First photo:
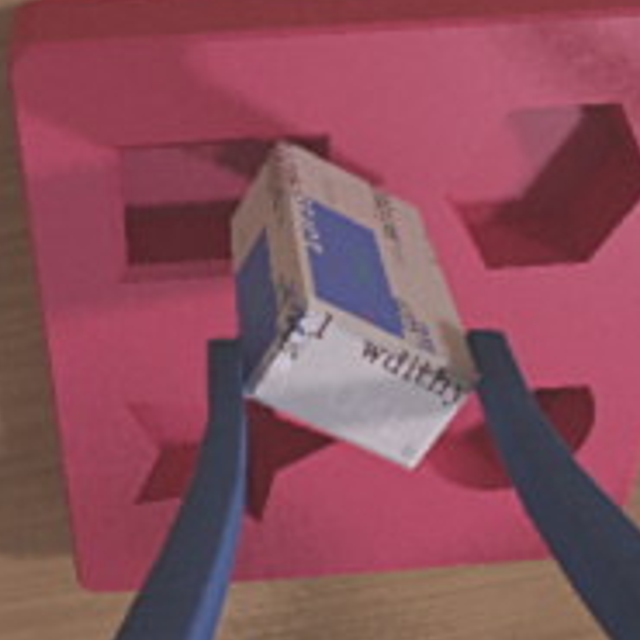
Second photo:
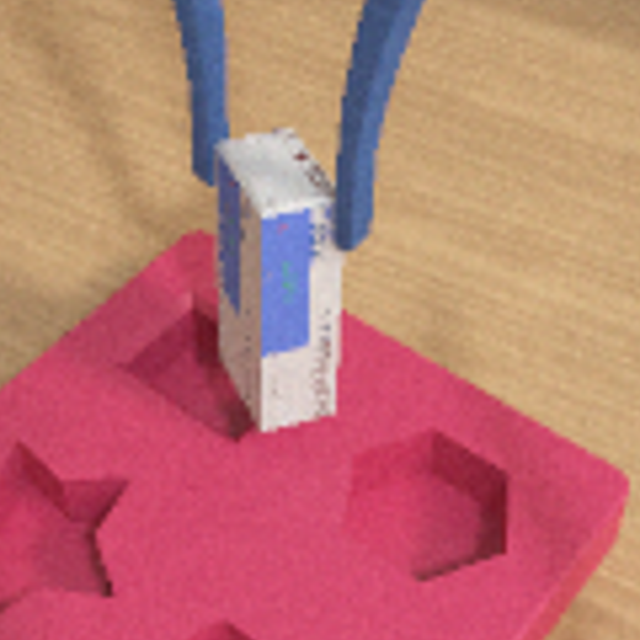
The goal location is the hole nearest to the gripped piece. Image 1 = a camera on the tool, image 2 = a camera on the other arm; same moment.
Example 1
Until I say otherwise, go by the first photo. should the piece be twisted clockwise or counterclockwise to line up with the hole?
counterclockwise
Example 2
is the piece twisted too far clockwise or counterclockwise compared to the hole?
clockwise
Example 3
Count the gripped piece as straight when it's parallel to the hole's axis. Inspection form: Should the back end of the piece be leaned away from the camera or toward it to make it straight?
The back end should be leaned 9° away from the camera.
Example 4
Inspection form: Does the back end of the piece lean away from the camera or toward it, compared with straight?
The back end leans 9° toward the camera.
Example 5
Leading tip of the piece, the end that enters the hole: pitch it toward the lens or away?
Toward the lens
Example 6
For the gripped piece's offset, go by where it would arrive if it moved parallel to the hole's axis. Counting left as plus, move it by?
15 mm
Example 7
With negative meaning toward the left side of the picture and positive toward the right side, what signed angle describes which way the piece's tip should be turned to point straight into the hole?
-2°
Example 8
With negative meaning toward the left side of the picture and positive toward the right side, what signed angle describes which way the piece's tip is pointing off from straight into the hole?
+2°
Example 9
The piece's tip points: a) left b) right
b
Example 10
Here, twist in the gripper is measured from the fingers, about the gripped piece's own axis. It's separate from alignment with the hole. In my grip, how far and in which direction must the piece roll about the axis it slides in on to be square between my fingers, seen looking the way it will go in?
30° counterclockwise
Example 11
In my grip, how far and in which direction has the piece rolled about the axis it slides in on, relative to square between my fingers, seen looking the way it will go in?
30° clockwise
